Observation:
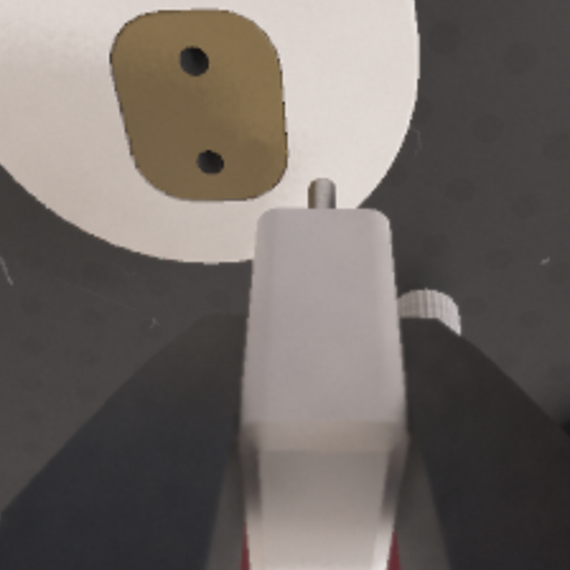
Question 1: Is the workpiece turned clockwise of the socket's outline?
Yes.
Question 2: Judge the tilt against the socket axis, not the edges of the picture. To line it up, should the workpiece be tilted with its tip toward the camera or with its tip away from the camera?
Tilt it 2° with its tip away from the camera.
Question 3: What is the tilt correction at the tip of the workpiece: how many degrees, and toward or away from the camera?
2° away from the camera
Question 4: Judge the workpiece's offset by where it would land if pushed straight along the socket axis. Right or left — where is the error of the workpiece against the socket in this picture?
Right
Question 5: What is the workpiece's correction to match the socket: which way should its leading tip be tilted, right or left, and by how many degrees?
Right, 3 degrees
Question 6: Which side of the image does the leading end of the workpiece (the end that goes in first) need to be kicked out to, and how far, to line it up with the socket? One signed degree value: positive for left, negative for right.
-3°
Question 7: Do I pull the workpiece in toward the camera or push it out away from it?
Pull it in toward the camera, 6.5 mm.
